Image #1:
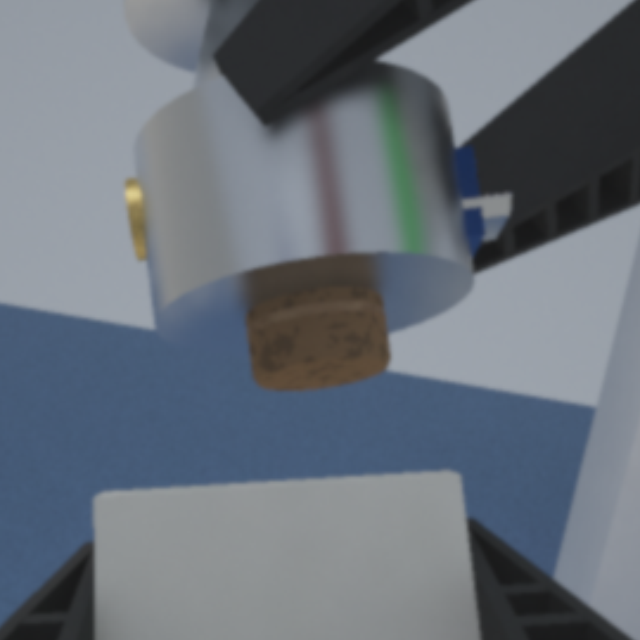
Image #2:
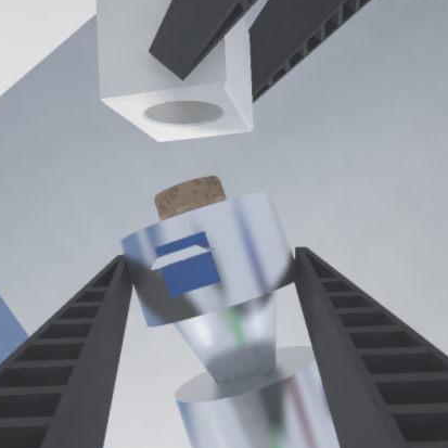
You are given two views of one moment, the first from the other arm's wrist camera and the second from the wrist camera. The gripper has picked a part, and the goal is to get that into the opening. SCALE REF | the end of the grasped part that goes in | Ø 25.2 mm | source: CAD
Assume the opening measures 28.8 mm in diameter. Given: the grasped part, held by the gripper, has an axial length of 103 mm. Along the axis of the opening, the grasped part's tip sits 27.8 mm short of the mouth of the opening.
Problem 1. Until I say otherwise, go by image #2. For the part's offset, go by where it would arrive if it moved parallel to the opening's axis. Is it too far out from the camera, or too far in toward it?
Too far in toward the camera, 4.0 mm.
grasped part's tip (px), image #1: (322, 374)
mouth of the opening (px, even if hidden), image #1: (311, 522)
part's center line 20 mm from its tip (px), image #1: (308, 267)
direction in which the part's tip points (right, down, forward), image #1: [0.13, 0.99, -0.07]
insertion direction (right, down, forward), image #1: [0.06, 0.95, -0.32]
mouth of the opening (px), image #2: (183, 114)
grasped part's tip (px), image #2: (186, 187)
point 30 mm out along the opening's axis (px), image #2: (186, 195)
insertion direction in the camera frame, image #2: [-0.04, -1.00, 0.00]
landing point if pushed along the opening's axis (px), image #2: (183, 111)
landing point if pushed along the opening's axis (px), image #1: (334, 519)
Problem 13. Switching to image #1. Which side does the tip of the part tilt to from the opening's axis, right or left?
right
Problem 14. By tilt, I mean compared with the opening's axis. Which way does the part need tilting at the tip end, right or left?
Left
